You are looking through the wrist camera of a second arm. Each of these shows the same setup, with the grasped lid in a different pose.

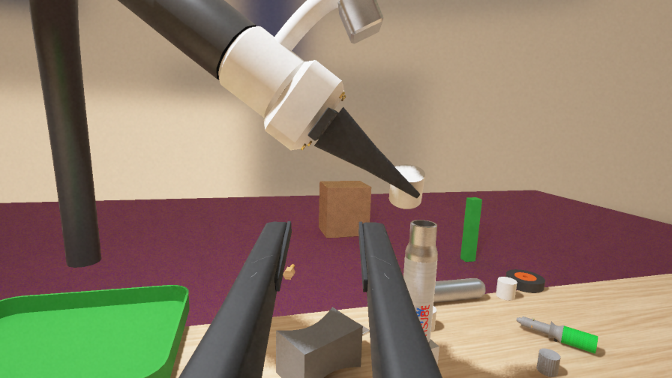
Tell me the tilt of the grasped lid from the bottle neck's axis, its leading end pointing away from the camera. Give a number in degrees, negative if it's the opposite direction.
24
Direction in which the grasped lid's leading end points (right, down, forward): [0.01, 0.82, 0.57]
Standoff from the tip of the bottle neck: 14.6 mm

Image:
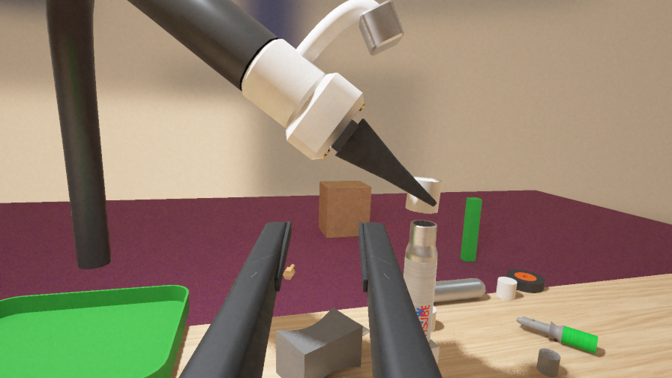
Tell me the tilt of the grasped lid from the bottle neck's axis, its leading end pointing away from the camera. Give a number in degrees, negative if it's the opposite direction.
-2
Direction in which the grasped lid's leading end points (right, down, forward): [-0.09, 0.98, 0.17]
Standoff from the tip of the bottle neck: 7.4 mm

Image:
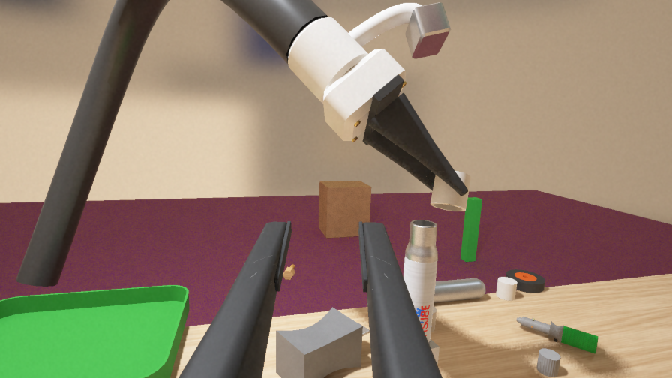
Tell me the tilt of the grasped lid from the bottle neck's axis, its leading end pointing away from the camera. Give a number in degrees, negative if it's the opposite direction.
-23
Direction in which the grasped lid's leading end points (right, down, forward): [-0.22, 0.96, -0.17]
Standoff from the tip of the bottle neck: 14.4 mm

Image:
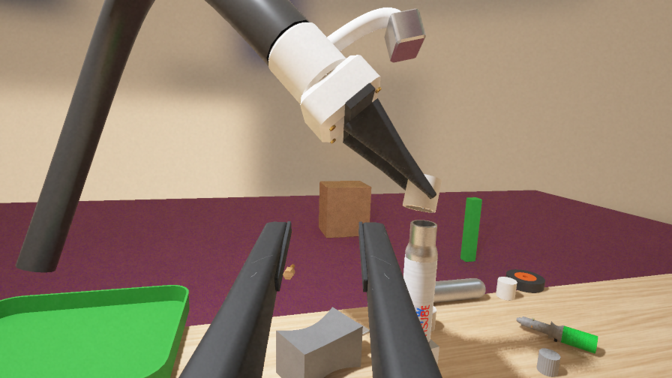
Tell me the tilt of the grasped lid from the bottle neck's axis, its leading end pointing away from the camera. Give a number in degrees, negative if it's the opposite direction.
-21
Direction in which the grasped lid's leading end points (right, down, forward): [-0.23, 0.96, -0.13]
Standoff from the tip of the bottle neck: 10.1 mm
